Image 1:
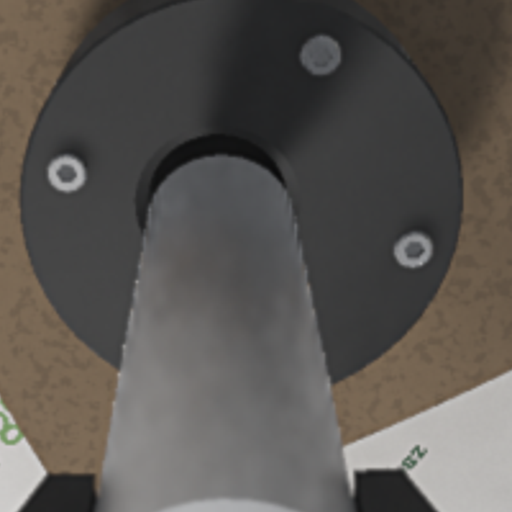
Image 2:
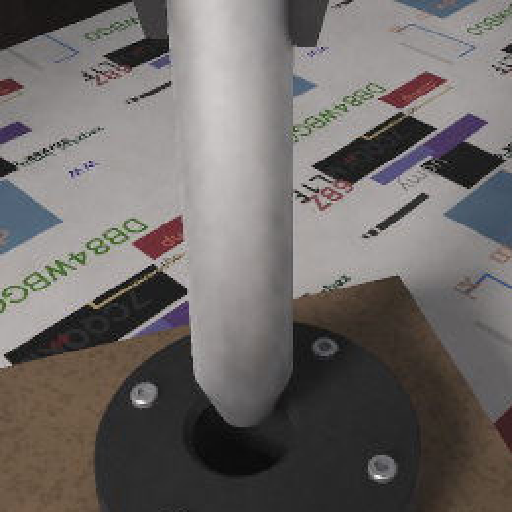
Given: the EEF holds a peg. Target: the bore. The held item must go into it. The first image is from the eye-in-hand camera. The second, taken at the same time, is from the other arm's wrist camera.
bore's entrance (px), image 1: (217, 204)
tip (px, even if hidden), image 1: (220, 199)
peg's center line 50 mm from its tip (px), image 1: (222, 322)
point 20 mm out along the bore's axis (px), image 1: (217, 249)
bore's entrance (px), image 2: (242, 426)
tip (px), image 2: (245, 407)
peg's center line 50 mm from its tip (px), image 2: (239, 232)
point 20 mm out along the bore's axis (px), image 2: (238, 365)
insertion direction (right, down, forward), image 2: [-0.01, 0.85, 0.52]
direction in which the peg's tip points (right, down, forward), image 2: [-0.01, 0.87, 0.49]
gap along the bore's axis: 4.0 mm
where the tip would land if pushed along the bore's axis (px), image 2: (245, 419)
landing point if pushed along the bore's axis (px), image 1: (220, 191)

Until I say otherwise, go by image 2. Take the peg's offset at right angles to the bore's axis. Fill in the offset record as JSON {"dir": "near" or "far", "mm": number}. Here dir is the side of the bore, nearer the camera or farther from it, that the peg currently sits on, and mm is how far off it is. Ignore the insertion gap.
{"dir": "far", "mm": 2.1}

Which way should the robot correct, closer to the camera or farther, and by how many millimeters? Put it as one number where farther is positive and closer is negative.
-2.1 mm

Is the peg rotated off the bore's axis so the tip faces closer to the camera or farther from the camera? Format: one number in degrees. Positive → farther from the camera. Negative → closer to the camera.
-2

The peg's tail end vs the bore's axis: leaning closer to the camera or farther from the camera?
farther

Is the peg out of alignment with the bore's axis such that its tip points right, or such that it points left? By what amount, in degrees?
left, 1°
